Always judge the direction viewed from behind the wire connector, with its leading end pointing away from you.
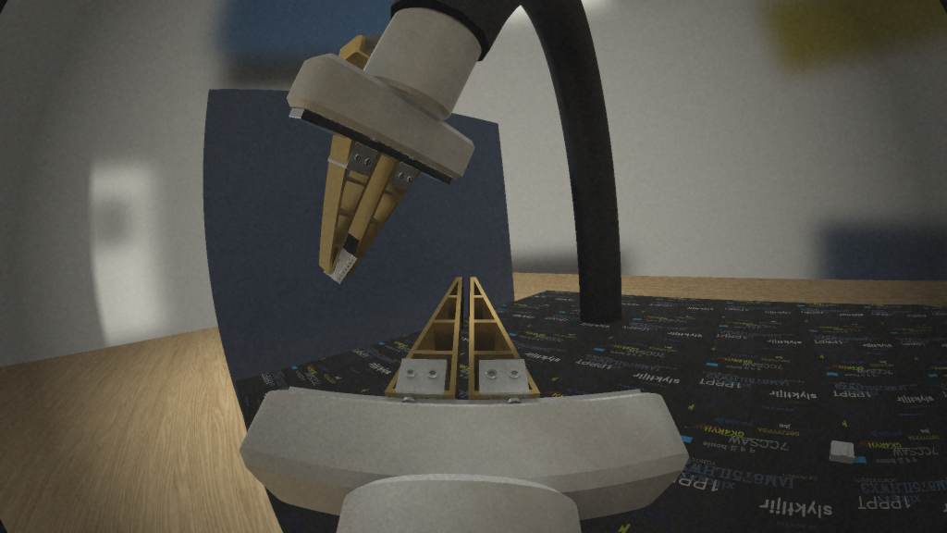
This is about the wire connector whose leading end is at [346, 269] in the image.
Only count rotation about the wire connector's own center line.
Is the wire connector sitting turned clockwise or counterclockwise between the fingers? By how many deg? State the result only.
23.8° counterclockwise
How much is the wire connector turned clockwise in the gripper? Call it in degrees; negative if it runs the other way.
-23.8
